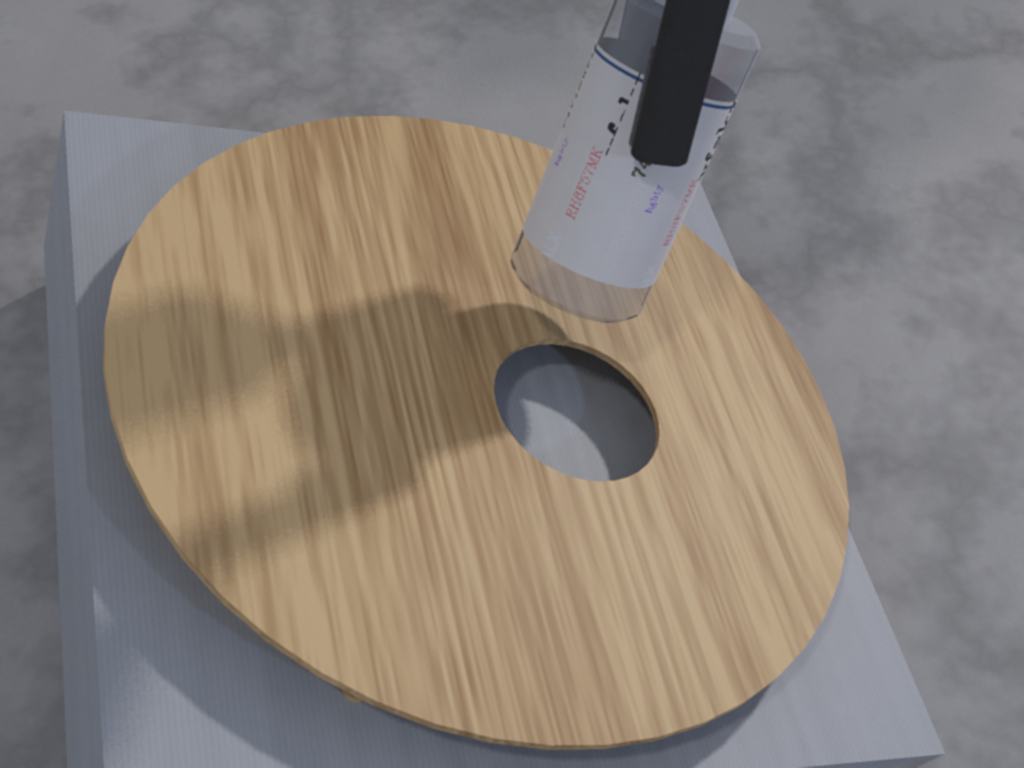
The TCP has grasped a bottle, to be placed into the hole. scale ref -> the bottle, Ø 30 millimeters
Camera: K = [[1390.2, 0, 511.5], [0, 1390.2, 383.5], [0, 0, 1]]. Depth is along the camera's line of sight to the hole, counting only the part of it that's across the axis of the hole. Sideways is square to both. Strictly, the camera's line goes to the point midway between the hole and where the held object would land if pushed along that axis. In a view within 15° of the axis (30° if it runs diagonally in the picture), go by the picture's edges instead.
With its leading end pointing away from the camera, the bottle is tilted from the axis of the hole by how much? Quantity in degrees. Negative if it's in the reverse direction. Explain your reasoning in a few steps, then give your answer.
If it were straight, the bottle would be seen about 49° from end-on
It's seen about 70° from end-on
Its tail end leans 70 - 49 = 21° away from the camera, so its leading end points toward the camera
Answer: -21
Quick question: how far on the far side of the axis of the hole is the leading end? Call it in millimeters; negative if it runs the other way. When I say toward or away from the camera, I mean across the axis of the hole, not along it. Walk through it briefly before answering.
Leading end at [573, 291], hole at [578, 407]
Gap along the axis ≈ 14.4 mm
Pushed straight in, it lands at [548, 334]
Its miss has a component of 47.7 px away from the camera
Scale that way ≈ 3.21 px/mm
Offset = 47.7 / 3.21 = 14.9 mm
Answer: 14.9
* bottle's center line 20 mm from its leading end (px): [608, 207]
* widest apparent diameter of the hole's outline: 178 px
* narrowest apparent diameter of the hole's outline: 125 px
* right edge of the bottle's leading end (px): [628, 316]
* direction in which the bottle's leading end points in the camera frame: [-0.35, 0.84, 0.42]
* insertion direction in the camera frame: [-0.34, 0.61, 0.71]
